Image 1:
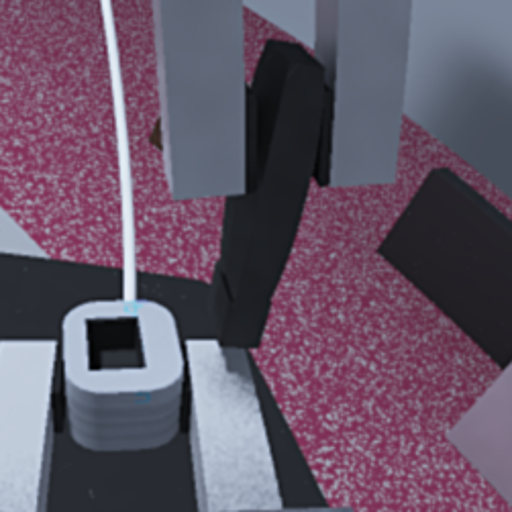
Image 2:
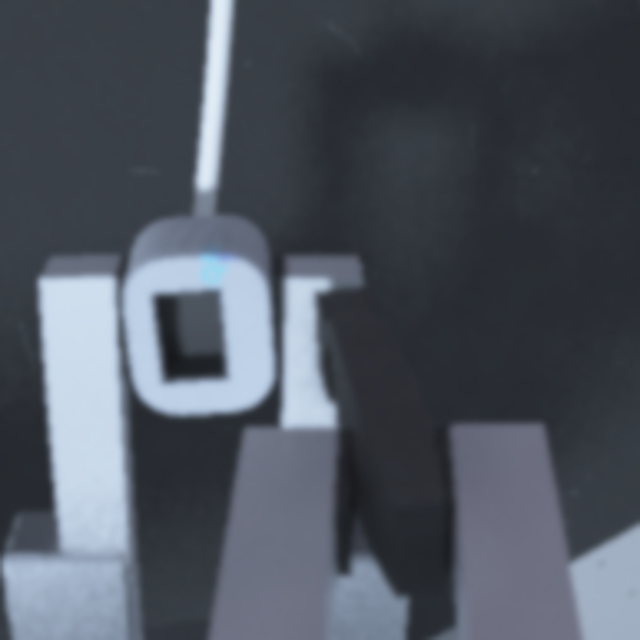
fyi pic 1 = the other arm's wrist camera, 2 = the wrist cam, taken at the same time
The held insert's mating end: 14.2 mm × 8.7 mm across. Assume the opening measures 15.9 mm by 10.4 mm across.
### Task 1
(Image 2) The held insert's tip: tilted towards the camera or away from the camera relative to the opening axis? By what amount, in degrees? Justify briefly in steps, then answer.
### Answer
Tip at (341, 325)
50 mm back along its center line: (405, 508)
If it were straight, that would be at (366, 513)
The difference has a component of 2.7 px towards the camera
At about 6.38 px/mm, that's 2.7 / 6.38 = 0.4 mm
Its tail end leans asin(0.4 / 50) = 0° that way
Answer: 0°

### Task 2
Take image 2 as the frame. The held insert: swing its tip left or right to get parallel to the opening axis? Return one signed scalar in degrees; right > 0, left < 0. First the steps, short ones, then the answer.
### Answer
Tip at (341, 325)
50 mm back along its center line: (405, 508)
If it were straight, that would be at (366, 513)
The difference has a component of 38.8 px right
At about 7.93 px/mm, that's 38.8 / 7.93 = 4.9 mm
Its tail end leans asin(4.9 / 50) = 6° that way, so its tip points left
Answer: 6

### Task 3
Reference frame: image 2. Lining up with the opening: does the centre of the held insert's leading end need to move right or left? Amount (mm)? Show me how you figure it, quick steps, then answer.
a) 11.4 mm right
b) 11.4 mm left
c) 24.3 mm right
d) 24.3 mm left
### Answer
Tip at (341, 325), opening at (190, 337)
Gap along the axis ≈ 1.6 mm
Pushed straight in, it lands at (340, 321)
Its miss has a component of 150.4 px right
Scale that way ≈ 6.19 px/mm
Offset = 150.4 / 6.19 = 24.3 mm
Answer: d

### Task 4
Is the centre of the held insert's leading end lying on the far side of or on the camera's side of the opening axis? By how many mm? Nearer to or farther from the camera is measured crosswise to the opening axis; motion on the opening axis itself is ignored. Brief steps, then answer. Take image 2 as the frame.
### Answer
Image 2: tip at (341, 325), opening at (190, 337)
Image 1: tip at (231, 327), opening at (114, 342)
Let g be the gap along the axis, d the offset away from image 2's camera, and s the offset to the right in image 2
s ≈ 24.3 mm
In image 2 it looks -4.1 mm out along the axis: 0.48 g + 0.87 d - 0.11 s = -4.1
In image 1 it looks 3.1 mm out along the axis: 0.77 g - 0.63 d + 0.01 s = 3.1
Solving: g = 1.6 mm, d = -2.5 mm
Answer: 2.5 mm to the camera's side
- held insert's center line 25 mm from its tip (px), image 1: (256, 223)
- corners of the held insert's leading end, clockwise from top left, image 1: (207, 307), (244, 309), (257, 349), (218, 347)
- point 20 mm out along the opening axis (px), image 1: (114, 259)
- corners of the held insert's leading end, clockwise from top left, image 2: (314, 290), (365, 285), (367, 359), (317, 364)
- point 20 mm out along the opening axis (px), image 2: (184, 401)
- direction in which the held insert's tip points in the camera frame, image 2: [-0.19, -0.57, 0.80]
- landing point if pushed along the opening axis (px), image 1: (231, 333)

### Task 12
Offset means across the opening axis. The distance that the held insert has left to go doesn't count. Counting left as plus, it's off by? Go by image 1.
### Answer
-23.8 mm

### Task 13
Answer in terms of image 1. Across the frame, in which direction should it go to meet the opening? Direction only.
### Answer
left

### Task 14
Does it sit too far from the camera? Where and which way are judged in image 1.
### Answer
Yes.

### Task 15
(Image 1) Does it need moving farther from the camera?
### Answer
No.
